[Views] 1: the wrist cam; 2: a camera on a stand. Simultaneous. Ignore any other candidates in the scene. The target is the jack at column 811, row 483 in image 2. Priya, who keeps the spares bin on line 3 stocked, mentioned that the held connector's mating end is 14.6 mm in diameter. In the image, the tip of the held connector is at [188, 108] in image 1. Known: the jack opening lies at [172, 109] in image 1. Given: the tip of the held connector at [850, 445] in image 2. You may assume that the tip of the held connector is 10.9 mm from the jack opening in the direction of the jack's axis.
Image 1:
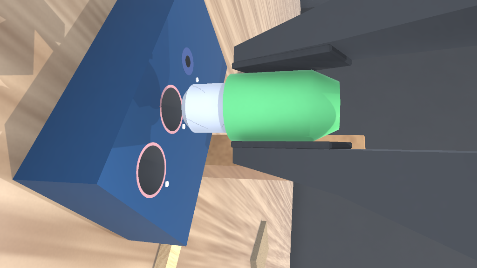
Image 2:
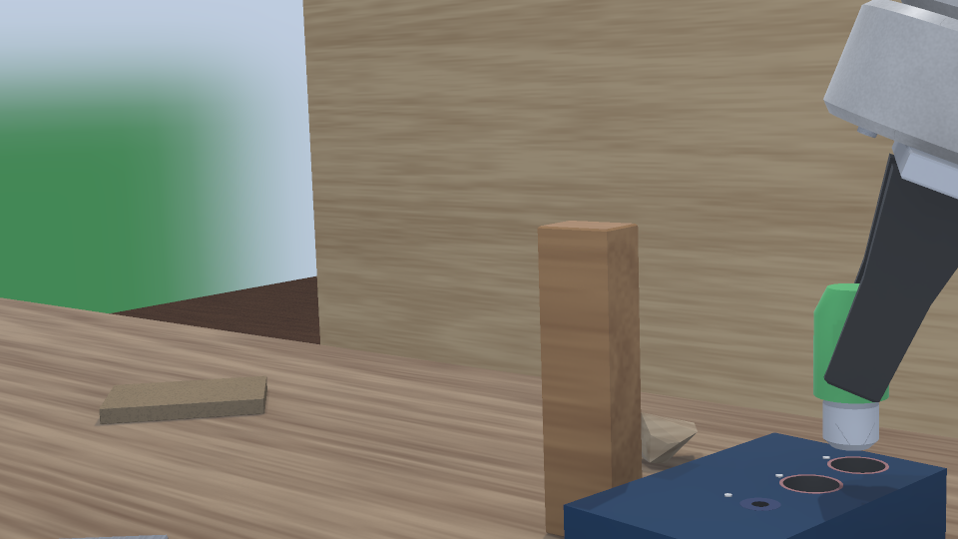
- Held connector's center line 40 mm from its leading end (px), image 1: [326, 105]
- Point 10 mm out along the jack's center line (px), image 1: [199, 108]
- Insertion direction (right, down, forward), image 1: [-0.96, 0.00, 0.26]
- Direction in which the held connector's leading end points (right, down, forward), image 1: [-0.96, 0.00, 0.27]
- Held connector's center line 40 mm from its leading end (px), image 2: [851, 299]
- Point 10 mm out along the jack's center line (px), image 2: [811, 448]
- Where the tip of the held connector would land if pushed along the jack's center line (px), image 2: [850, 484]
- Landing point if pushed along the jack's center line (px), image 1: [156, 109]
